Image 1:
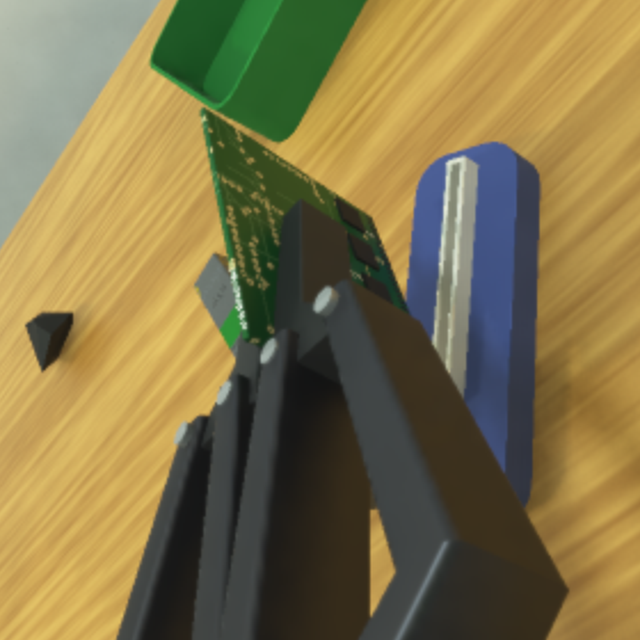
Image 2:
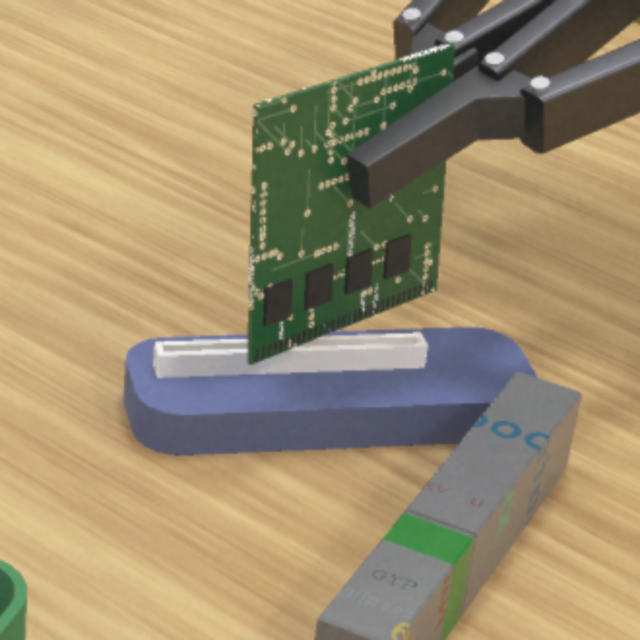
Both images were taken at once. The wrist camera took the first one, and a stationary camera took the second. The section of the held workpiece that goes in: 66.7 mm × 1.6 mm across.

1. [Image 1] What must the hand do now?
Swing the held workpiece's tail end 5° toward the bottom of the picture and 4° further from the camera, pivoting on its leading end. Roll it 31° clockwise, as seen from its tail end. Move the held workpiece 13 mm toward the top of the picture and 2 mm nearer to the camera. Then push it straight in.
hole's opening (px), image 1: (447, 272)
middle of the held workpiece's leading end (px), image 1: (404, 305)
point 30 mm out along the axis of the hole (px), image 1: (375, 238)
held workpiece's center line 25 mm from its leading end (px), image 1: (347, 274)
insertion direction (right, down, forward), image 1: [0.72, 0.31, 0.62]
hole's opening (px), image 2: (292, 343)
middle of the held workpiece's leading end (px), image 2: (345, 326)
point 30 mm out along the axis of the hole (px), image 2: (304, 241)
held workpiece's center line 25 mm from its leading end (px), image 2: (349, 236)
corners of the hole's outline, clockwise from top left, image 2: (161, 344), (417, 335), (420, 342), (164, 351)
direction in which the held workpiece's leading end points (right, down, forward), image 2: [0.01, 0.87, 0.50]
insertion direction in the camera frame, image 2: [-0.06, 0.82, 0.57]
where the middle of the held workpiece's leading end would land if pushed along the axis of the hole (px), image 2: (341, 355)
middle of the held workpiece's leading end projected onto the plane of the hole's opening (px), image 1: (424, 313)
